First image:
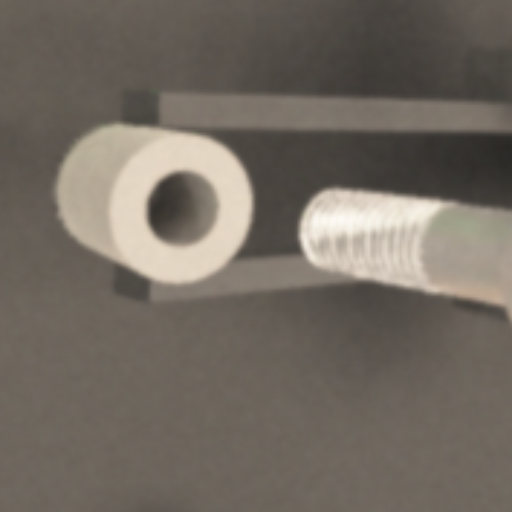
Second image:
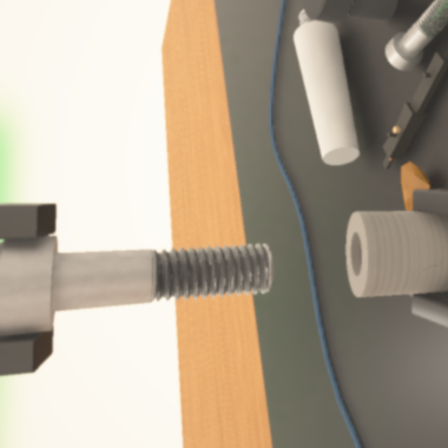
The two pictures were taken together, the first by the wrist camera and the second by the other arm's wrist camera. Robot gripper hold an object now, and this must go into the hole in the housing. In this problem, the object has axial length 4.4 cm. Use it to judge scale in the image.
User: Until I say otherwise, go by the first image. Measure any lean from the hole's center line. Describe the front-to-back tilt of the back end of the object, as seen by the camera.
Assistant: Leaning away from the camera

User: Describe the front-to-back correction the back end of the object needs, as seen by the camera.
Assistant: Leaning toward the camera

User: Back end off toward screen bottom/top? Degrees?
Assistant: Toward screen top, 4.1°

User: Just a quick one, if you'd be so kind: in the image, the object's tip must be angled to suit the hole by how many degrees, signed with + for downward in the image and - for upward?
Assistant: -4.1°

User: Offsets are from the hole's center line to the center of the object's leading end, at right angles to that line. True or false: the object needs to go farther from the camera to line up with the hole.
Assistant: False
